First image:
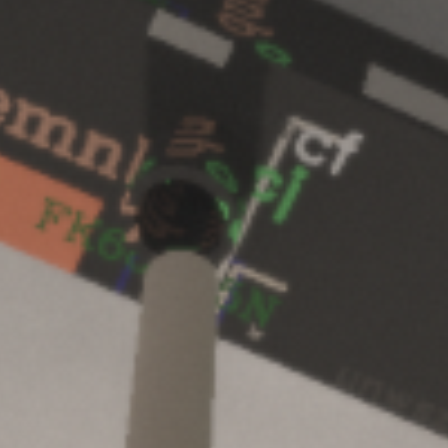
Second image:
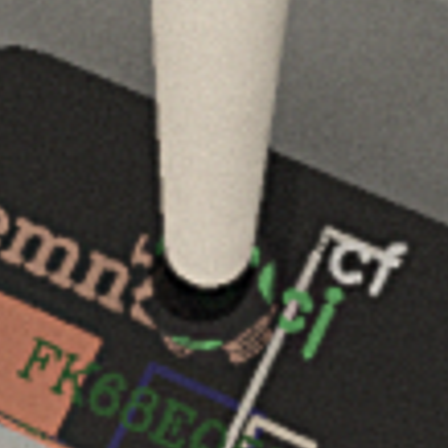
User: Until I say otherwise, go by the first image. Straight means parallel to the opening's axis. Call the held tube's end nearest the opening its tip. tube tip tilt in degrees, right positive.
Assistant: -8

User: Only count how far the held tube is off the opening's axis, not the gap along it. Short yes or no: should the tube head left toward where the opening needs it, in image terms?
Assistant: Yes
